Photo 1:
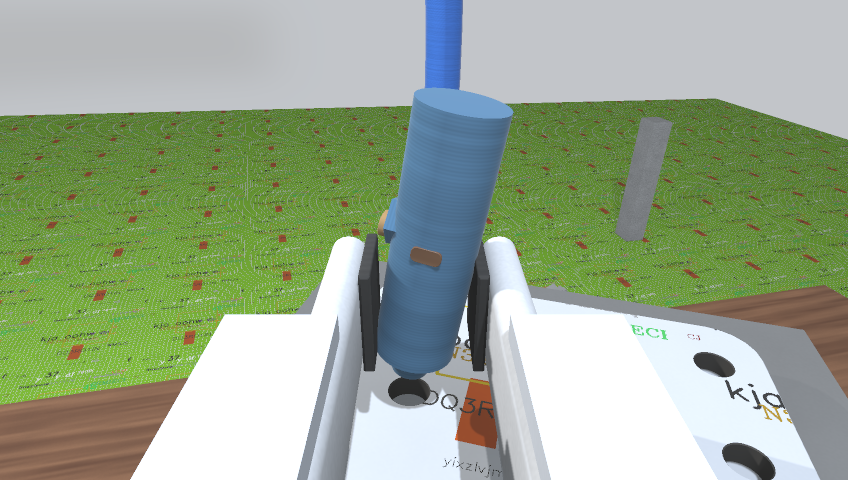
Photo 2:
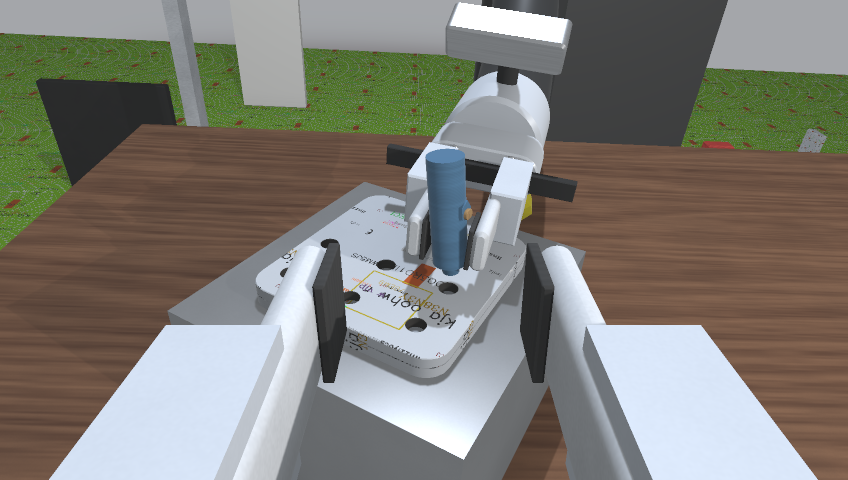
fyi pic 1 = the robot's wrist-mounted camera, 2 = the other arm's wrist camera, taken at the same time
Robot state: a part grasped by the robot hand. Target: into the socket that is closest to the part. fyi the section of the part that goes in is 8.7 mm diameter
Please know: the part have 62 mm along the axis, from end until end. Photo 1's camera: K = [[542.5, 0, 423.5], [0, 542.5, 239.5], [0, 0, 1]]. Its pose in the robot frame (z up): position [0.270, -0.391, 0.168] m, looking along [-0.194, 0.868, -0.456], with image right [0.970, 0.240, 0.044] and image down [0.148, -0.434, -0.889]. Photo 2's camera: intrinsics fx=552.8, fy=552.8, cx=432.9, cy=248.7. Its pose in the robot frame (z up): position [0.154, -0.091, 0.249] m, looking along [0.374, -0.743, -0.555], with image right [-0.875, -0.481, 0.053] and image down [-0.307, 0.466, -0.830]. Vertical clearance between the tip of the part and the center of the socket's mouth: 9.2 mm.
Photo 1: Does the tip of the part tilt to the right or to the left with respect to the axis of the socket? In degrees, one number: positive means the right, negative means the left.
-7
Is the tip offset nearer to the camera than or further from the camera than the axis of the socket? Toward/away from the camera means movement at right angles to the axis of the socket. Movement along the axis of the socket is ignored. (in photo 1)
nearer
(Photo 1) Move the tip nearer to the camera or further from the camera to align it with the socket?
further
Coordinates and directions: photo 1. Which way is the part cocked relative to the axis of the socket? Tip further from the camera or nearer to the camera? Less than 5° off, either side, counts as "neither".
neither
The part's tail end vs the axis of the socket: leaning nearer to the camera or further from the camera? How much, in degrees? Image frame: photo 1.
nearer, 1°
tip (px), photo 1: (409, 366)
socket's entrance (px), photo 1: (409, 390)
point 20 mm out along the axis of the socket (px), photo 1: (412, 322)
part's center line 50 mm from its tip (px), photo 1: (451, 163)
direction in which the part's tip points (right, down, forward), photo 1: [-0.17, 0.87, 0.47]
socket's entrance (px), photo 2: (448, 288)
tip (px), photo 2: (450, 271)
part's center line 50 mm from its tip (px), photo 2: (446, 179)
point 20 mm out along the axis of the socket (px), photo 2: (451, 255)
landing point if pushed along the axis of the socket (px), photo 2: (449, 285)
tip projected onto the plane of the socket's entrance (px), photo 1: (408, 396)
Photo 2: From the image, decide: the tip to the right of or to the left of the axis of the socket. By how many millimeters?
right, 0.5 mm
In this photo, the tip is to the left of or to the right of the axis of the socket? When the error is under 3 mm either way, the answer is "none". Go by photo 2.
none
